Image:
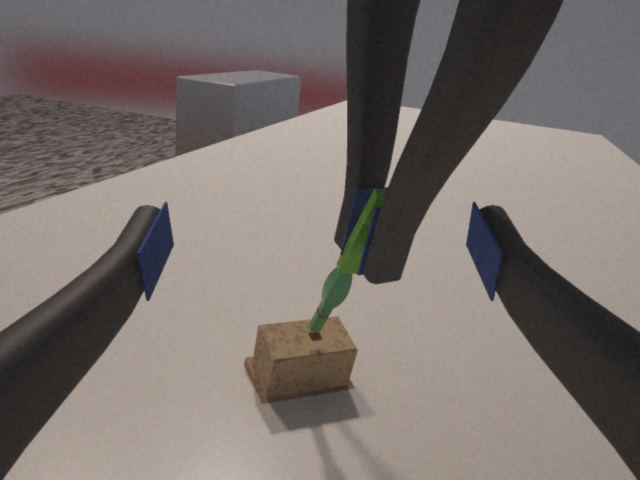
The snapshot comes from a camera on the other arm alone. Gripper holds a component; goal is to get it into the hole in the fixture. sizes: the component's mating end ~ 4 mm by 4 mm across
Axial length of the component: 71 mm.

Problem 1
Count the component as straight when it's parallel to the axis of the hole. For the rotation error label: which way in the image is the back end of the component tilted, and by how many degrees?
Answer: Right, 9.0°
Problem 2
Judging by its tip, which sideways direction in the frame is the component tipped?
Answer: Left
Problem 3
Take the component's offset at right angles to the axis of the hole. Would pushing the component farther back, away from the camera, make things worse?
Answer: No
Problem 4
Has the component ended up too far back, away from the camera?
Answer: No
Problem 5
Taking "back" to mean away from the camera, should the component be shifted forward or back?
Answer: back
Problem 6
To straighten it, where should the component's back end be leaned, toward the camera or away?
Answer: It should be leaned away from the camera.
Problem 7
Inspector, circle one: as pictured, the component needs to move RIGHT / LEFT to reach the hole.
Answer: Right
